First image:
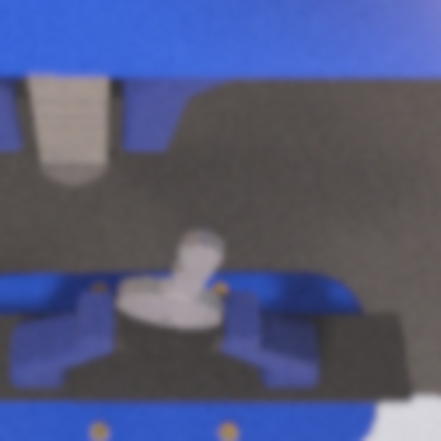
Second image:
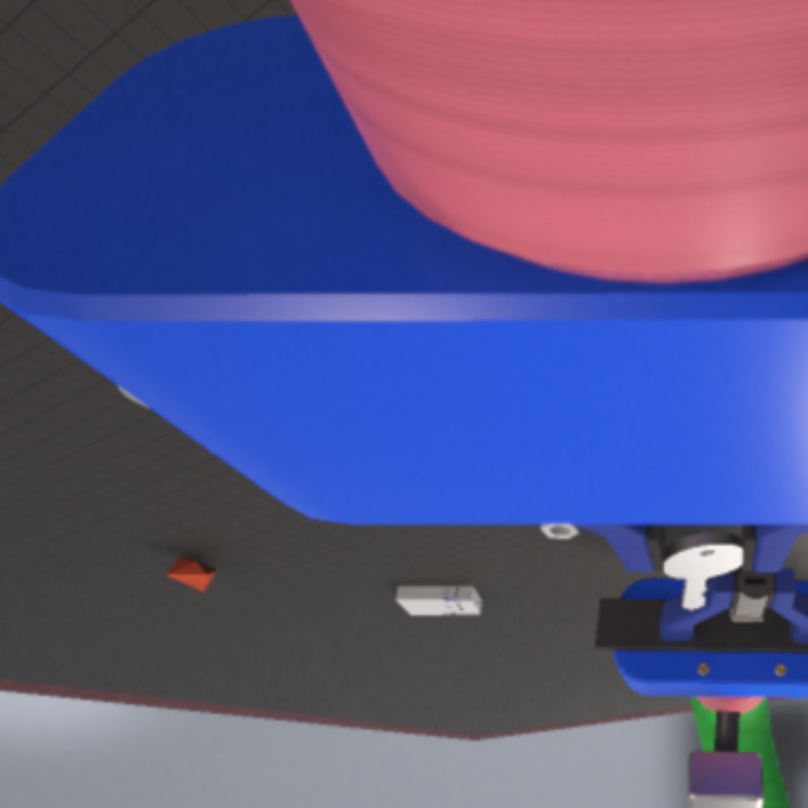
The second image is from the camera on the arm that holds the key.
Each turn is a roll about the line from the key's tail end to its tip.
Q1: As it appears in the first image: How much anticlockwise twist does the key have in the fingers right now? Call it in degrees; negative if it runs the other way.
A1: -10
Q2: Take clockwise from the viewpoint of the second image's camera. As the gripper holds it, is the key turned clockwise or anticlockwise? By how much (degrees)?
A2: Anticlockwise, 10 deg
